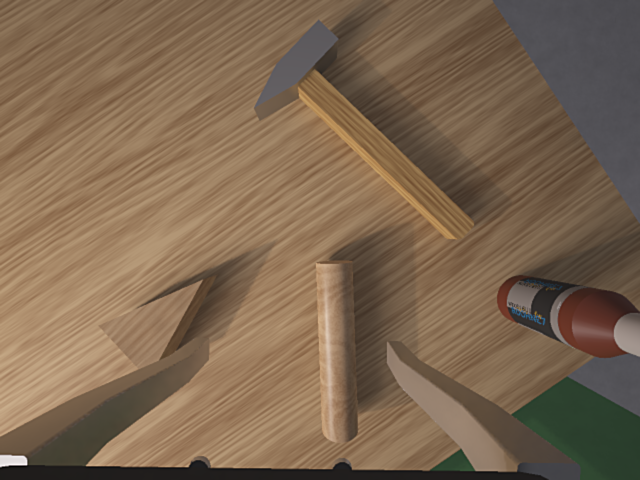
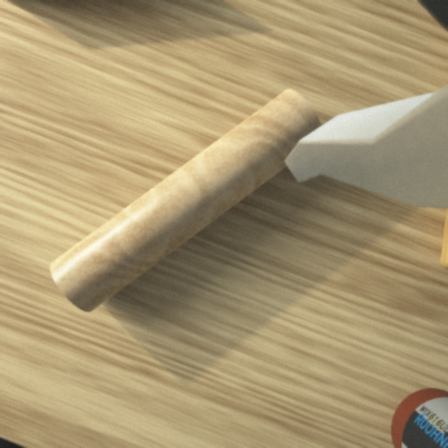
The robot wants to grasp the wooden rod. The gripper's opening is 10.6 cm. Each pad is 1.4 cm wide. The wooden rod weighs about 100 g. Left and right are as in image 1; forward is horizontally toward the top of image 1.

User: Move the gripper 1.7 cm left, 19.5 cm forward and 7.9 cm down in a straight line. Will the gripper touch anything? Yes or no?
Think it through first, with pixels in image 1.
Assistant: Path of the gripper's tip: (298, 350) to (285, 95)
Height above the table: 12.2 cm to 4.3 cm
Nothing is in the way.
Answer: No
